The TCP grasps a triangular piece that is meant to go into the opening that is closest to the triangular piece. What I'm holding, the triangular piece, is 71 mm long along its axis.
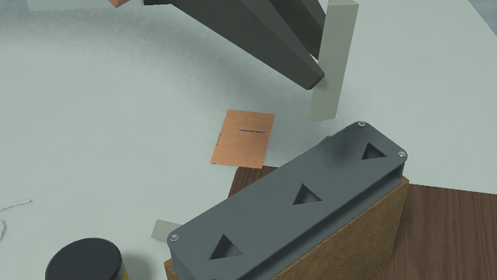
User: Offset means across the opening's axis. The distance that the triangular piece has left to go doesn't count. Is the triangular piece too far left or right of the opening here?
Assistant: right
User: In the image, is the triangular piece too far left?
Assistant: No
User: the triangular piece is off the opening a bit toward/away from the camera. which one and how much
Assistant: toward, 7.5 mm
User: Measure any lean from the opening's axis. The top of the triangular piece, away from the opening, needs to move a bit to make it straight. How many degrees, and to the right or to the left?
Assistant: 5° to the left
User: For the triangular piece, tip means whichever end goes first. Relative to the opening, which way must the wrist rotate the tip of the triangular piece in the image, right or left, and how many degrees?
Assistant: Right, 5 degrees
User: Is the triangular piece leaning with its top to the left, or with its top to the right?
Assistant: Top to the right
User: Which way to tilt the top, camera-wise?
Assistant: Toward the camera.
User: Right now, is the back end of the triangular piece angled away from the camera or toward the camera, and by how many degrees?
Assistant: Away from the camera, 5 degrees
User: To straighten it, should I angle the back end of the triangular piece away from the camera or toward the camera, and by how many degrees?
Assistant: Toward the camera, 5 degrees
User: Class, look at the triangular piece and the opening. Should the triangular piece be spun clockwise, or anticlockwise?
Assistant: clockwise
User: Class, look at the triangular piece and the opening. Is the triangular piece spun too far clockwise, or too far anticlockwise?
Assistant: anticlockwise
